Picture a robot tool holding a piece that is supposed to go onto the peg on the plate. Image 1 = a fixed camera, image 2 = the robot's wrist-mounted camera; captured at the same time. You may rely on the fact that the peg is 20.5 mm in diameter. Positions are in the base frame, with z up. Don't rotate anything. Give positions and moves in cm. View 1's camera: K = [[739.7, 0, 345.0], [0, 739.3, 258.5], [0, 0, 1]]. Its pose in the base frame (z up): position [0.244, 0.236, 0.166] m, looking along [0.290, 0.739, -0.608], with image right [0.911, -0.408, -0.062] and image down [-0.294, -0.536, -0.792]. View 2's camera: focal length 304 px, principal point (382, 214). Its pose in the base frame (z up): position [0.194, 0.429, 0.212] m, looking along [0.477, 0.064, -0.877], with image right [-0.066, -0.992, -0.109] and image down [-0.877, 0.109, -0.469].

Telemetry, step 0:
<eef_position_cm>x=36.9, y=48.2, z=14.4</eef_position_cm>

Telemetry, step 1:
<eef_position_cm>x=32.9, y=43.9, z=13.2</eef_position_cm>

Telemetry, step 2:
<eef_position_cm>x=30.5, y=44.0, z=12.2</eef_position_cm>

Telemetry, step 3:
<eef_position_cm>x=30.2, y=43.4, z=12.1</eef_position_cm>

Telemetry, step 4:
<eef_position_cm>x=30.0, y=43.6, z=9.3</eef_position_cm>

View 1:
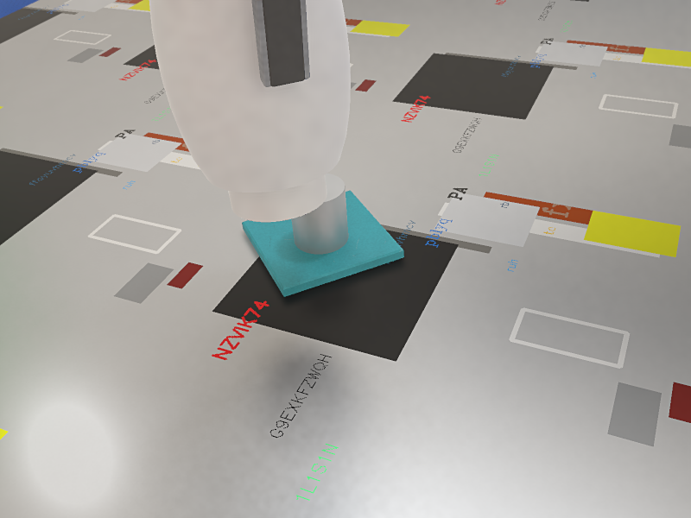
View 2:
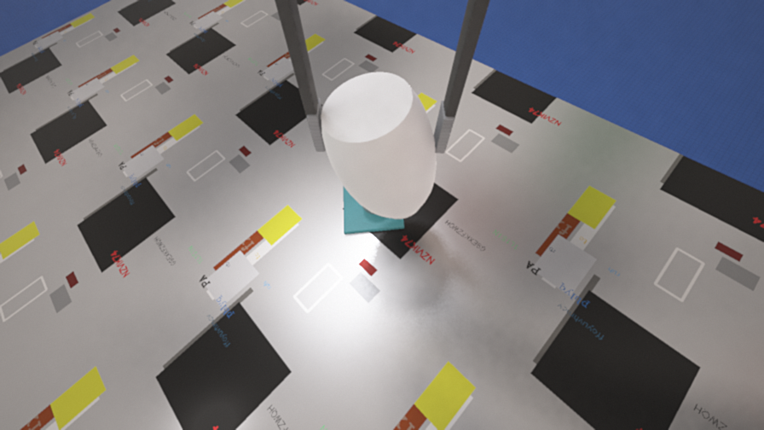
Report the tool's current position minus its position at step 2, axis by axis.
x=-0.5, y=-0.4, z=-2.9

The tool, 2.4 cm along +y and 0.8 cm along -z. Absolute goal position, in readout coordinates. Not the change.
x=30.0, y=46.0, z=8.5

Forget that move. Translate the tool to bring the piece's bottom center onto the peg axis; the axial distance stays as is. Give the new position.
x=32.0, y=45.7, z=9.3
